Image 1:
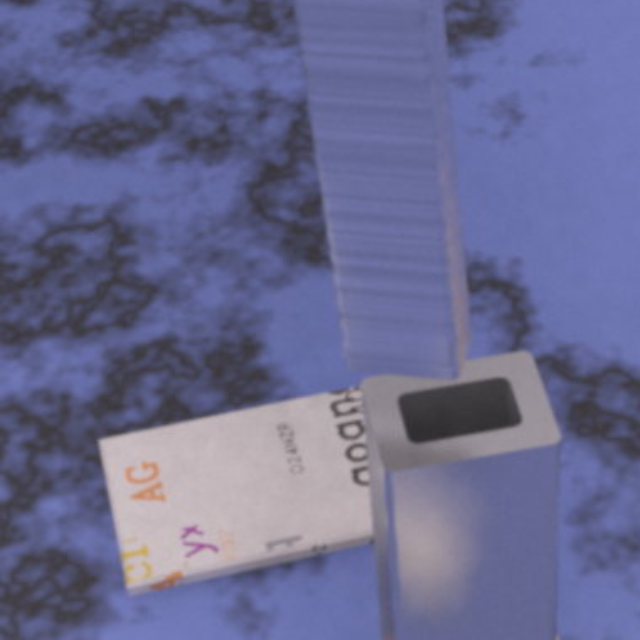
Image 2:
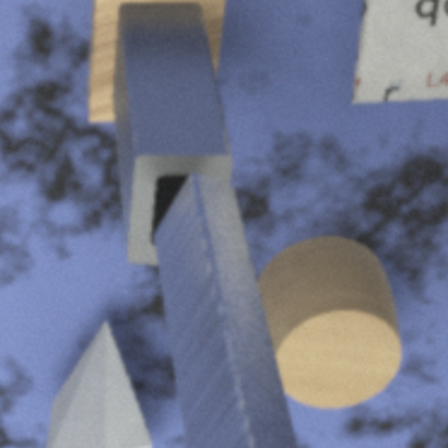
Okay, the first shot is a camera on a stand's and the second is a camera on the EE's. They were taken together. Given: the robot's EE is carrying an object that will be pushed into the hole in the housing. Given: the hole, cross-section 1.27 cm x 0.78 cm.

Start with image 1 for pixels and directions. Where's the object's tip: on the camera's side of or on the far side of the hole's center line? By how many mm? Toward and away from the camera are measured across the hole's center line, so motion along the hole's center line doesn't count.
far side, 0.2 mm
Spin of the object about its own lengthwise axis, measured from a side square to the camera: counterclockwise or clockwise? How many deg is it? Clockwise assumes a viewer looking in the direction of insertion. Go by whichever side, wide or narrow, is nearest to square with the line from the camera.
clockwise, 17°
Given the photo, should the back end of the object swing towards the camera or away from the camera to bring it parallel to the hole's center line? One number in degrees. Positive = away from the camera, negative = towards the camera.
0
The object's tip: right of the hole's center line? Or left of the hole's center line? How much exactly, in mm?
left, 5.1 mm
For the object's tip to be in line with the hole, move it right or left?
right
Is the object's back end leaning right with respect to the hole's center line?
no
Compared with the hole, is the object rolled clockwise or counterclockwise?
clockwise
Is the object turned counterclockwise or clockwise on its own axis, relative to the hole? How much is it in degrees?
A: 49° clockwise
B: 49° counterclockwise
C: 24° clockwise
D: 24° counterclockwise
C
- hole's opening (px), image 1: (459, 409)
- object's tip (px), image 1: (409, 350)
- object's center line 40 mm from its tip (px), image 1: (373, 40)
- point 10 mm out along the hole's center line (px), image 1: (457, 344)
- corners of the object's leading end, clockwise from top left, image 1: (360, 321), (473, 331), (459, 381), (344, 370)
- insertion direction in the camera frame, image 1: [0.04, 0.72, 0.70]
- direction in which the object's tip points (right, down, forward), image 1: [0.08, 0.72, 0.69]
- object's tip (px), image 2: (193, 214)
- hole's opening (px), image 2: (178, 211)
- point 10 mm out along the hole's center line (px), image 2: (183, 246)
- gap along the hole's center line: 9.1 mm
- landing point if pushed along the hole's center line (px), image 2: (188, 182)
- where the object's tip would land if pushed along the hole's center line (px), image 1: (412, 410)
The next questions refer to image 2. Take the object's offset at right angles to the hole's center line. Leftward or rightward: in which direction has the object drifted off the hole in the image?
Rightward
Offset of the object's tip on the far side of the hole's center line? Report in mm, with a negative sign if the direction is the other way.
-4.7
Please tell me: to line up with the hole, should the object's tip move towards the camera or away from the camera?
away
